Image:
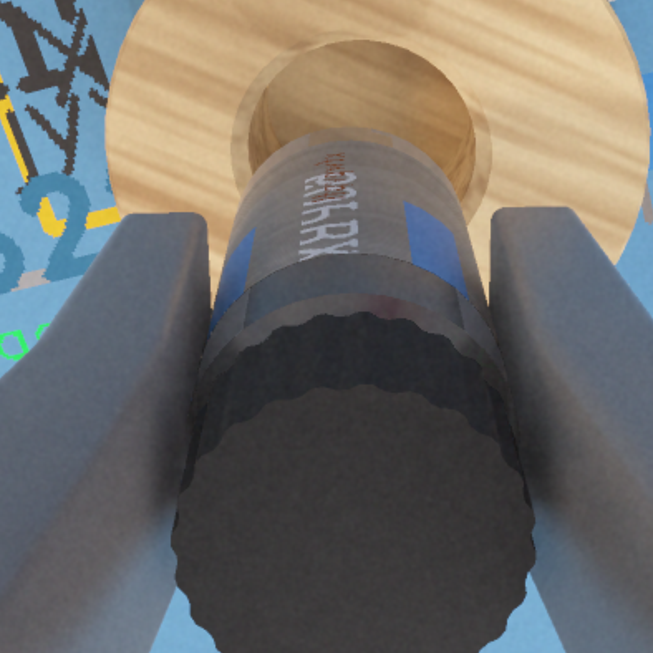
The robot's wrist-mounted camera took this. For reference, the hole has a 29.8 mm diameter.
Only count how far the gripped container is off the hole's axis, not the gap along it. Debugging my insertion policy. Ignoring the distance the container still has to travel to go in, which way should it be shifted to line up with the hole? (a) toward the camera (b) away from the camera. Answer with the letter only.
a

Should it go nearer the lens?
Yes

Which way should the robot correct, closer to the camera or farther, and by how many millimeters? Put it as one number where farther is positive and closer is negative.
-2.1 mm

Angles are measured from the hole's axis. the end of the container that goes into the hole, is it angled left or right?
left

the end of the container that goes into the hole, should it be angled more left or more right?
right

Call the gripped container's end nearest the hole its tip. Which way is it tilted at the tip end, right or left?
left

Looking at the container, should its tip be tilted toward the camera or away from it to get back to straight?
toward
